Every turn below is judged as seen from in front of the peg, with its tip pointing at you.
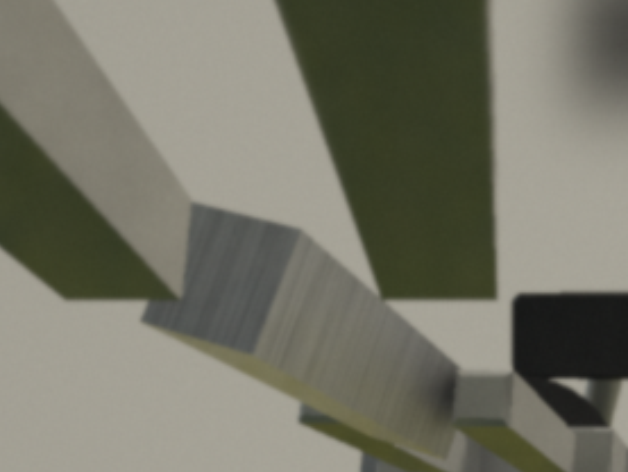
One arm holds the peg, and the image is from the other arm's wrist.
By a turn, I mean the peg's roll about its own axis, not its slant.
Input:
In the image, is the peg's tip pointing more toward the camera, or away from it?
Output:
Toward
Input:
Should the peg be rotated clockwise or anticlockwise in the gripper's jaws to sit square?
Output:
Anticlockwise
